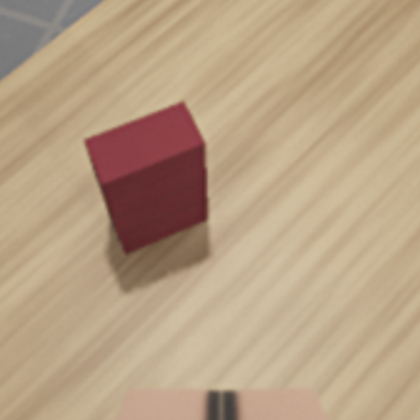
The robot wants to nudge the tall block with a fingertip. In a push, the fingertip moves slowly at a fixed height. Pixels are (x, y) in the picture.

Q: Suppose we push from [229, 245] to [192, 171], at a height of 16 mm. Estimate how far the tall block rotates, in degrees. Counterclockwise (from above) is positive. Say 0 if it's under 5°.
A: 48
